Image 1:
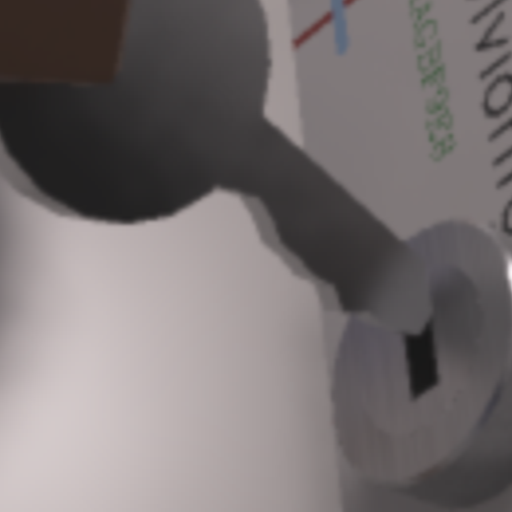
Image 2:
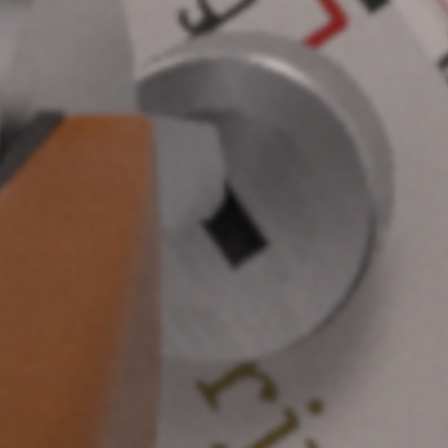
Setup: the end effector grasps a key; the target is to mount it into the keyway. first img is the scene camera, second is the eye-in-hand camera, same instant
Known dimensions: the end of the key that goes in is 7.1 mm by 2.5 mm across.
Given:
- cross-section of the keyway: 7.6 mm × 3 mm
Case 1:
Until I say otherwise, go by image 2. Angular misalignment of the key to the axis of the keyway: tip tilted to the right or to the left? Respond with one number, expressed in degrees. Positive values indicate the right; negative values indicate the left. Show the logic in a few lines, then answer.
Tip at [204, 183]
10 mm back along its center line: [159, 180]
If it were straight, that would be at [161, 229]
The difference has a component of 3.9 px to the left
At about 16.5 px/mm, that's 3.9 / 16.5 = 0.2 mm
Its back end leans asin(0.2 / 10) = 1° that way, so its tip points to the right
So: 1
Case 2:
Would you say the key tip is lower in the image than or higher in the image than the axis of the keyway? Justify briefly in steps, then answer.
Tip at [204, 183], keyway at [218, 209]
Gap along the axis ≈ 0.5 mm
Pushed straight in, it lands at [206, 181]
Its miss has a component of 27.7 px toward the top of the picture
Scale that way ≈ 15.38 px/mm
Offset = 27.7 / 15.38 = 1.8 mm
So: Higher
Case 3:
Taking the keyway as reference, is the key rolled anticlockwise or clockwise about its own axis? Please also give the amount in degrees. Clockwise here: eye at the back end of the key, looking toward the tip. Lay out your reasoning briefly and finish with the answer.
Across its tip, its midline runs from [203, 201] to [206, 166]
Matched to the keyway, that would run from [213, 198] to [196, 169]
So it's rolled about 35° clockwise
So: Clockwise, 35°
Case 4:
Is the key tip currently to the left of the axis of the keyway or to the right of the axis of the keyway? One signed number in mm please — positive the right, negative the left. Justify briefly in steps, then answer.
Tip at [204, 183], keyway at [218, 209]
Gap along the axis ≈ 0.5 mm
Pushed straight in, it lands at [206, 181]
Its miss has a component of 12.0 px to the left
Scale that way ≈ 15.37 px/mm
Offset = 12.0 / 15.37 = 0.8 mm
So: -0.8
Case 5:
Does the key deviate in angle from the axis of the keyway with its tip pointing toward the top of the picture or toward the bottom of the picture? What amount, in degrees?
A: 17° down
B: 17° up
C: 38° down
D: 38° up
A
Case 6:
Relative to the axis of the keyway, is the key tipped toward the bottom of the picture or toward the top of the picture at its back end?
Up
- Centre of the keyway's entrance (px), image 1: [420, 348]
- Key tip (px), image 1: [416, 322]
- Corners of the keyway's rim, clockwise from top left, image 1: [401, 315], [428, 296], [439, 382], [412, 402]
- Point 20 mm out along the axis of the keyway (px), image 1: [206, 263]
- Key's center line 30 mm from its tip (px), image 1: [135, 73]
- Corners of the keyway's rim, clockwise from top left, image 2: [166, 174], [204, 148], [270, 245], [233, 270]
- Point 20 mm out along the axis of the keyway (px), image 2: [127, 312]
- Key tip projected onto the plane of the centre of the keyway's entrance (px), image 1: [420, 324]
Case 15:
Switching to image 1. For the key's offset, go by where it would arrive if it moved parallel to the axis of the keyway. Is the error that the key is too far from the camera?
Yes
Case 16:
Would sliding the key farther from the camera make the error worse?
Yes
